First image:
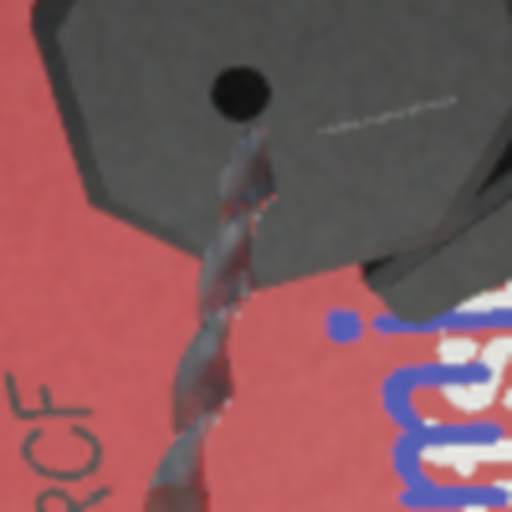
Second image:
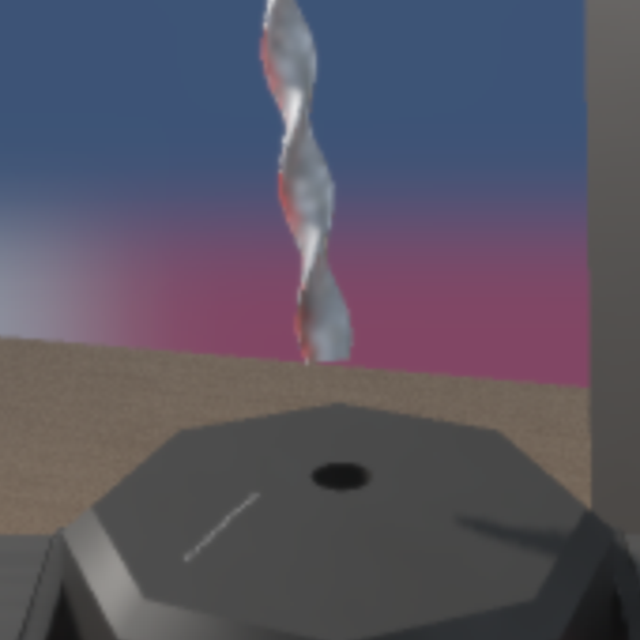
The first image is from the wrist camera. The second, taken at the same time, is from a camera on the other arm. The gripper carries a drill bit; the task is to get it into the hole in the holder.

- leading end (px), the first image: (257, 145)
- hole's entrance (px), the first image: (240, 93)
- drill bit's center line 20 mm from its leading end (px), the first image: (217, 327)
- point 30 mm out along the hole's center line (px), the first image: (259, 243)
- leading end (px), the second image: (327, 360)
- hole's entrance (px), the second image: (341, 476)
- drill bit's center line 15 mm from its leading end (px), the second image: (302, 164)
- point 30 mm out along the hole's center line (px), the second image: (342, 99)
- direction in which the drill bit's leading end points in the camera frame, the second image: [0.13, 0.98, -0.12]
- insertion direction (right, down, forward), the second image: [0.00, 0.98, 0.22]
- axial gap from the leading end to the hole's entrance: 9.6 mm
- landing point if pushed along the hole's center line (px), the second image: (327, 477)
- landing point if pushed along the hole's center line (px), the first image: (251, 102)

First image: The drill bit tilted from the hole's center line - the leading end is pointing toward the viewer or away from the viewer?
toward

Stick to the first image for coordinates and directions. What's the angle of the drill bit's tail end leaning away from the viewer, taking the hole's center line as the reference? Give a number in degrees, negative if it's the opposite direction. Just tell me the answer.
17

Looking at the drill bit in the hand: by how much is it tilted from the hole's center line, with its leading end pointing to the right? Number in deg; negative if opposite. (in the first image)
12

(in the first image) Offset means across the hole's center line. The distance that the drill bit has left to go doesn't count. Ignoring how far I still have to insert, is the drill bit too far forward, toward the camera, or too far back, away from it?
It's too far back.

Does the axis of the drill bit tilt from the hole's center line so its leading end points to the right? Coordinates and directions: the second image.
yes
